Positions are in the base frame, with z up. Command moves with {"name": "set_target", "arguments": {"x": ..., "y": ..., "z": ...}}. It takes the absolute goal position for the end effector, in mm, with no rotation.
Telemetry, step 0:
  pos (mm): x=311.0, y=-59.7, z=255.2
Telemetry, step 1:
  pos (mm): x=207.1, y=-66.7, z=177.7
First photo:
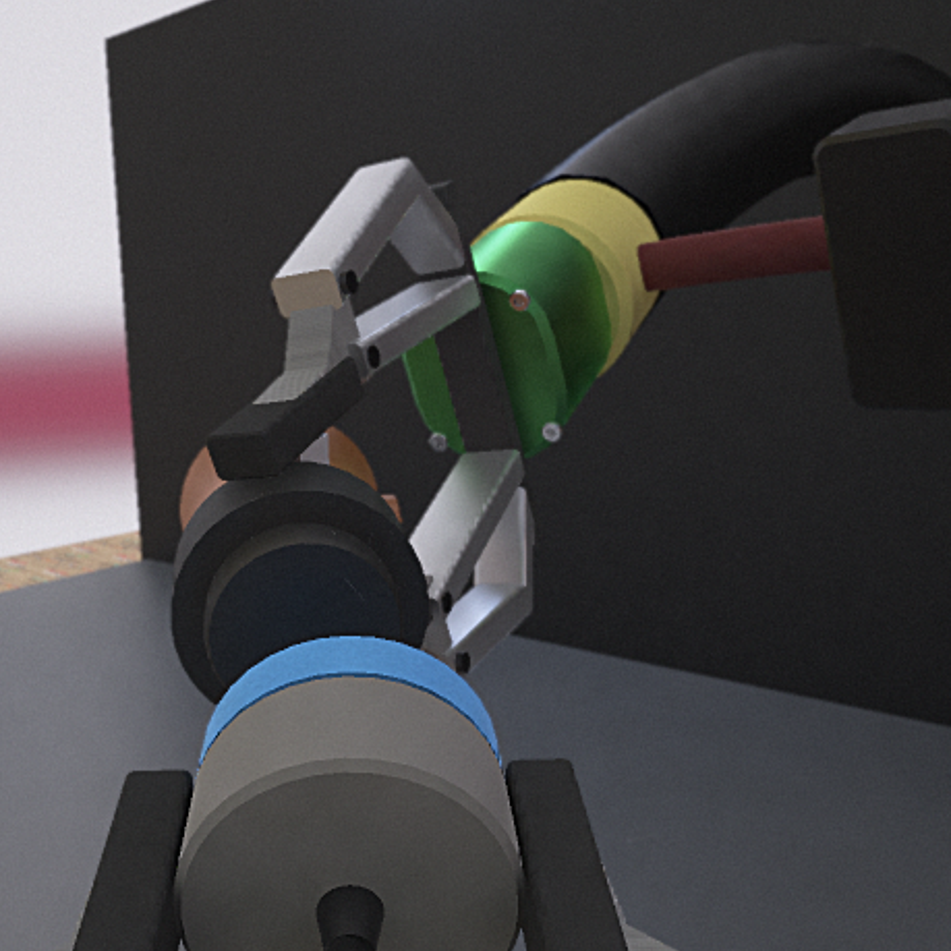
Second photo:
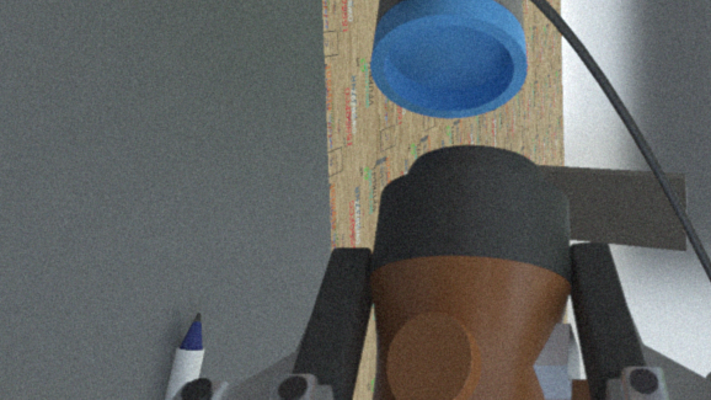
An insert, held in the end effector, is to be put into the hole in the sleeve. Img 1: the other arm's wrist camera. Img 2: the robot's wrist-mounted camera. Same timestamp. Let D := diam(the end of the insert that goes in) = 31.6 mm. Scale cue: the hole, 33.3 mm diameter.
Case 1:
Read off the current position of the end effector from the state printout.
x=207.1, y=-66.7, z=177.7
